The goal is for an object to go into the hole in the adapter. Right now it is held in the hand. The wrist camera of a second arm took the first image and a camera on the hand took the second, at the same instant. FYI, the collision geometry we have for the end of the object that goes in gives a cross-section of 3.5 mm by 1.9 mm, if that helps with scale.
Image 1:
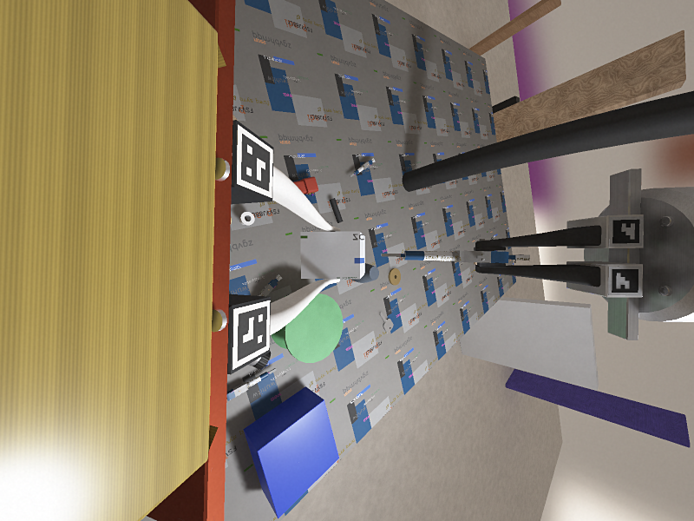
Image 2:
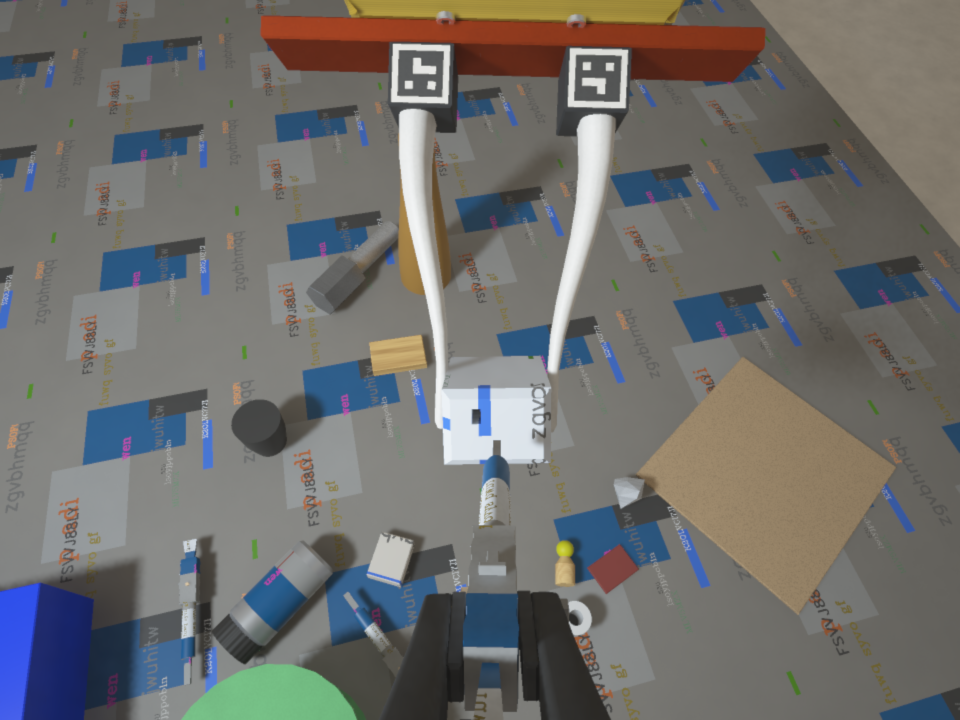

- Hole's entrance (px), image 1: [364, 263]
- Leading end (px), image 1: [381, 254]
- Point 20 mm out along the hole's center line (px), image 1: [397, 263]
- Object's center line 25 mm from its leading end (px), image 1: [422, 255]
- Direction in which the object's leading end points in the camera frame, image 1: [-1.00, -0.02, 0.09]
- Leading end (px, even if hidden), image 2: [497, 446]
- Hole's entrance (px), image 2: [476, 416]
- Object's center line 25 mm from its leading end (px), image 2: [495, 495]
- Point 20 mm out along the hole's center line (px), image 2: [473, 446]
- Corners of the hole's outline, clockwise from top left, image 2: [471, 409], [480, 409], [481, 424], [471, 424]
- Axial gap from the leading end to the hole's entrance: 11 mm
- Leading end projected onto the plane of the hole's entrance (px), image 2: [496, 430]
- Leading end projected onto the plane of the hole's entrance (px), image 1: [364, 254]
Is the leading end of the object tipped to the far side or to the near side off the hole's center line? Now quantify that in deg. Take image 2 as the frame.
1 degree to the near side
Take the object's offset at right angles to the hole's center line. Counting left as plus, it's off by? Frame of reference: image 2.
-5 mm
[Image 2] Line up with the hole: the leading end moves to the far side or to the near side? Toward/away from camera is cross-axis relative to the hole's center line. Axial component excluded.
Near side
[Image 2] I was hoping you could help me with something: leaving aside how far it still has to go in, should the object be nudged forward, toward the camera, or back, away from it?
forward
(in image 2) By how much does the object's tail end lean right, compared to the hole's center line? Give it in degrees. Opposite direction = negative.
-1
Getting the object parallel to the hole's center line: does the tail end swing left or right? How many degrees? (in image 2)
1 degree right
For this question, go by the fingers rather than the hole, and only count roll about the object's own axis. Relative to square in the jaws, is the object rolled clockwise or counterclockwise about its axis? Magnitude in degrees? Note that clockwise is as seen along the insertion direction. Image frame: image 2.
1 degree clockwise
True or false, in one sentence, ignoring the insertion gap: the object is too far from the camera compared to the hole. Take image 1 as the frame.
True, it is too far from the camera.
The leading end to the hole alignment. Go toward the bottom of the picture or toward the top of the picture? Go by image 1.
Down
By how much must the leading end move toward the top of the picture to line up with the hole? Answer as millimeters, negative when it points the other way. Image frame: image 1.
-5
